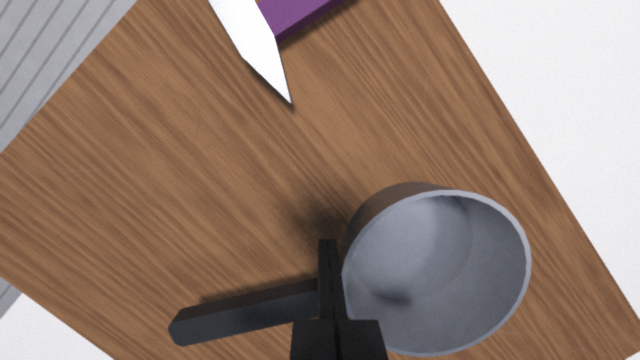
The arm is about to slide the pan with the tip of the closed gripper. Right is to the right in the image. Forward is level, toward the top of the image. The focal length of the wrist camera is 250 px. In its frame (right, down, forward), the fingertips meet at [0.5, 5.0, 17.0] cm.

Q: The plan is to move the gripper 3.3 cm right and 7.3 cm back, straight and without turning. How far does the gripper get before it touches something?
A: About 0.9 cm
